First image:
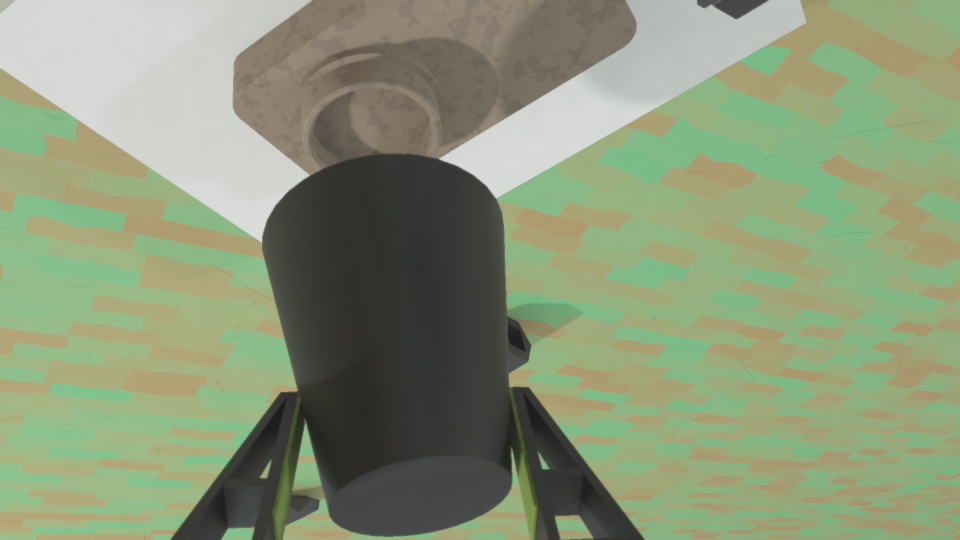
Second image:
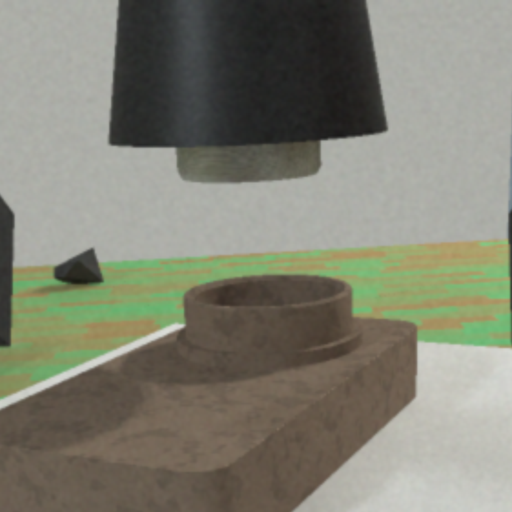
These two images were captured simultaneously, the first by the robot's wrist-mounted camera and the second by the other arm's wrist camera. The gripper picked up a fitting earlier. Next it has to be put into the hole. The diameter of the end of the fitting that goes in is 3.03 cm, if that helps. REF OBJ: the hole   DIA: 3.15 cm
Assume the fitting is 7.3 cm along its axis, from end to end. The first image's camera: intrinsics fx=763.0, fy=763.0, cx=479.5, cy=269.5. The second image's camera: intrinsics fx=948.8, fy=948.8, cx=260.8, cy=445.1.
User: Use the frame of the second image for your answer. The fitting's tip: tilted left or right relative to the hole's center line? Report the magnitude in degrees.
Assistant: left, 0.2 deg

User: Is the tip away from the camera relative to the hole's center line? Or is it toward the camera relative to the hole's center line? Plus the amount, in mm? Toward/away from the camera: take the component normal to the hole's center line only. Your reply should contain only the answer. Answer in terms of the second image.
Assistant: away, 5.3 mm

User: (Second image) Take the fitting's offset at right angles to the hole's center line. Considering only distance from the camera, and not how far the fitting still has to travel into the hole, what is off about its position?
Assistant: It is too far from the camera

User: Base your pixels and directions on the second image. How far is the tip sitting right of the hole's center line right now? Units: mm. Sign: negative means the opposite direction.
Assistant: -2.6

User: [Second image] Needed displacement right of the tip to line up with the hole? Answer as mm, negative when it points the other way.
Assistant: +2.6
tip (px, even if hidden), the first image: (383, 220)
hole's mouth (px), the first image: (373, 139)
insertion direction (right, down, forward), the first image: [-0.18, -0.77, 0.61]
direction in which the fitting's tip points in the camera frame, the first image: [-0.18, -0.76, 0.62]
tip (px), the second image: (249, 175)
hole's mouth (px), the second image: (267, 289)
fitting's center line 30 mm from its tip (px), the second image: (242, 20)
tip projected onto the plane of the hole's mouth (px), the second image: (255, 285)
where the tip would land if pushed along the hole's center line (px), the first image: (374, 156)
